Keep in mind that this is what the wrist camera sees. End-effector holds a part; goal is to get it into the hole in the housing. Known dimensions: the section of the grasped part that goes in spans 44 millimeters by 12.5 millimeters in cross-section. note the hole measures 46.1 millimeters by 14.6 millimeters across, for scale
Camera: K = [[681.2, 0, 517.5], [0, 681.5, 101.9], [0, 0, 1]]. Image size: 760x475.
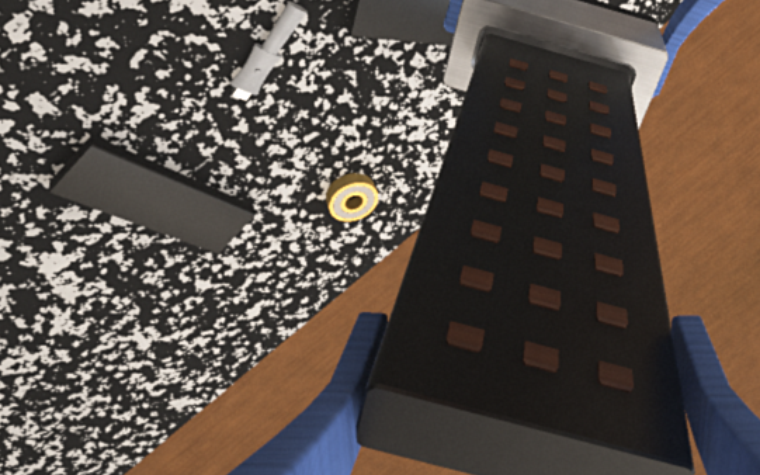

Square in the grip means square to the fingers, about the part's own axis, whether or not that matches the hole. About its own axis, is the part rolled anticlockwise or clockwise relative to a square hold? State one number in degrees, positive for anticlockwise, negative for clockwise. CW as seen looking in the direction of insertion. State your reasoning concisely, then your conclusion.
Across its tip, its midline runs from (482, 51) to (623, 91)
Square in the fingers, that would run from (479, 69) to (627, 73)
So it's rolled about 16° clockwise
Answer: -16

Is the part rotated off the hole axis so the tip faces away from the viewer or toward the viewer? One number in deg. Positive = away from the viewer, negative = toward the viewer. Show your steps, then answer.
If it were straight, the part would be seen about 24° from end-on
It's seen about 24° from end-on
Its rear end leans 24 - 24 = 0°
Answer: 0

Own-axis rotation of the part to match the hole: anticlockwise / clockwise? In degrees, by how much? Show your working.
Across its tip, its midline runs from (482, 51) to (623, 91)
Matched to the hole, that would run from (482, 51) to (623, 91)
So it's rolled about 0°
Answer: 0°
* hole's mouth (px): (553, 69)
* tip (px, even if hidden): (553, 71)
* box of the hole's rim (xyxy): [472, 25, 635, 111]
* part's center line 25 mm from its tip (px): (549, 110)
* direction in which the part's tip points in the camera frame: [0.08, -0.45, 0.89]
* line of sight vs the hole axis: 24°
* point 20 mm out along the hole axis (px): (551, 99)
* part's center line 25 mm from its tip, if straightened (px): (550, 110)
